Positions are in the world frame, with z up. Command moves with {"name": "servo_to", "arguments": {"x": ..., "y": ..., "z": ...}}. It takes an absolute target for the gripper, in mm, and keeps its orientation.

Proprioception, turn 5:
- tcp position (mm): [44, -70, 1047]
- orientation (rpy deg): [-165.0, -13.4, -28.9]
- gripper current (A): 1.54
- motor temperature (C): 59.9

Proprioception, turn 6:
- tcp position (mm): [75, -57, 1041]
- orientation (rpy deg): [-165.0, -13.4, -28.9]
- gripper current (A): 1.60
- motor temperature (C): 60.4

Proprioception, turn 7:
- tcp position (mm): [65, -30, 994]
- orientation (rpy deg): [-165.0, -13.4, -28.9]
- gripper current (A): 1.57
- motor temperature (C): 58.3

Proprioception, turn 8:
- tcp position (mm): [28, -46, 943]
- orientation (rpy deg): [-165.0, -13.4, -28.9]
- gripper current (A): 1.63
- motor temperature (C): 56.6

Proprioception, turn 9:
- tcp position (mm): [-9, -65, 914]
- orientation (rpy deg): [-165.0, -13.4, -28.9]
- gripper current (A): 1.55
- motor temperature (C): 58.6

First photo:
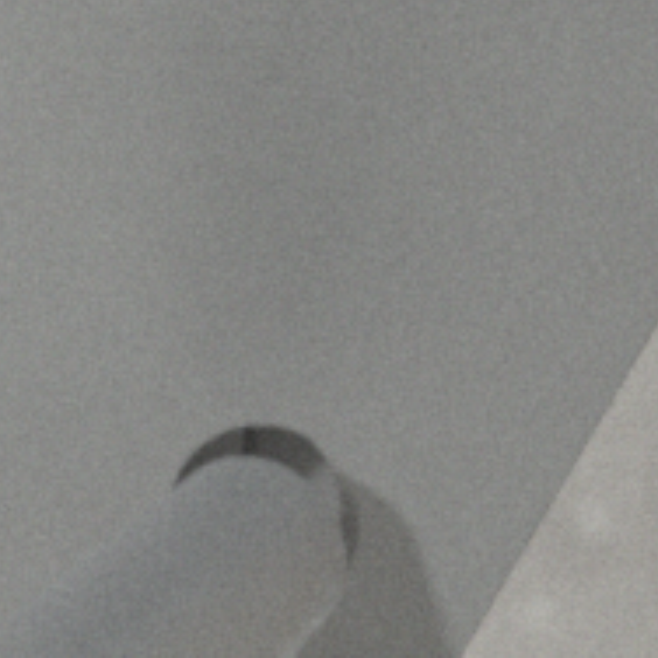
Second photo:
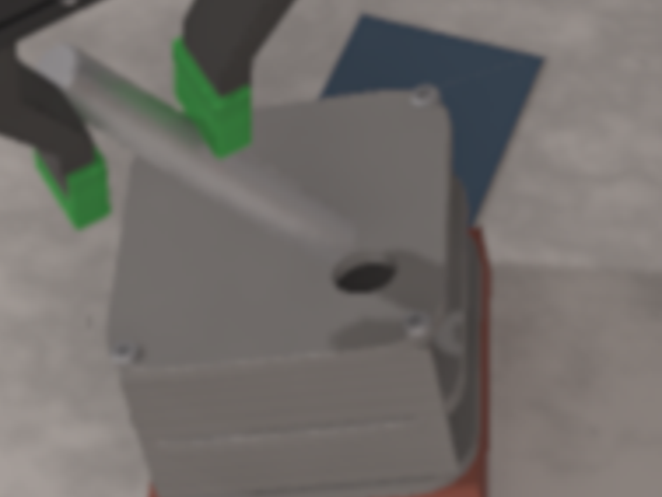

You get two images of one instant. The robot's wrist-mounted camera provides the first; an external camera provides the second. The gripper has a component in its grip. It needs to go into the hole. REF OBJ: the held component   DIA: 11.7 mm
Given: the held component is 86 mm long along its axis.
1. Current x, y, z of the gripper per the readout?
[-9, -65, 914]
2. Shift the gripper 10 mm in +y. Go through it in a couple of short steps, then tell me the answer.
Now at [-9, -65, 914]
Move by [0, 10, 0]
x: -9 + 0 = -9
y: -65 + 10 = -55
z: 914 + 0 = 914
=> {"name": "servo_to", "arguments": {"x": -9, "y": -55, "z": 914}}
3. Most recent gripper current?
1.55 A
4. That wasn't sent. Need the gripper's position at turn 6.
[75, -57, 1041]
